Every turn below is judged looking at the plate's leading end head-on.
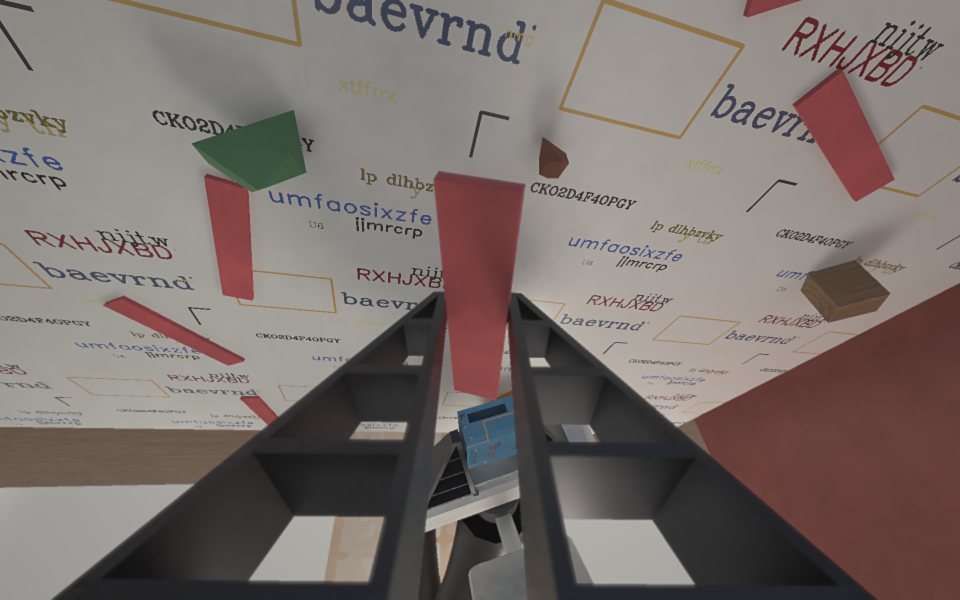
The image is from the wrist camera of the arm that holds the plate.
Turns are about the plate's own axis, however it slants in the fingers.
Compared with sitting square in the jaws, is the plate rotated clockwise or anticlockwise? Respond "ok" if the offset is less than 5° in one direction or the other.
Anticlockwise
